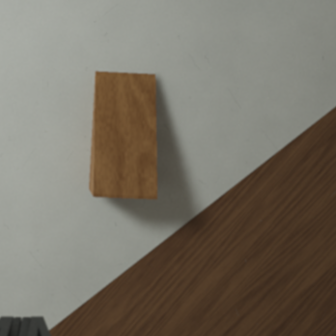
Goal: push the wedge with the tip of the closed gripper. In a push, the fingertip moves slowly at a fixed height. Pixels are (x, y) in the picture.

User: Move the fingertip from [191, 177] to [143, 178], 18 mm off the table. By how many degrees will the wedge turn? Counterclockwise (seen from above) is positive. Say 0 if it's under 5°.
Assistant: -13
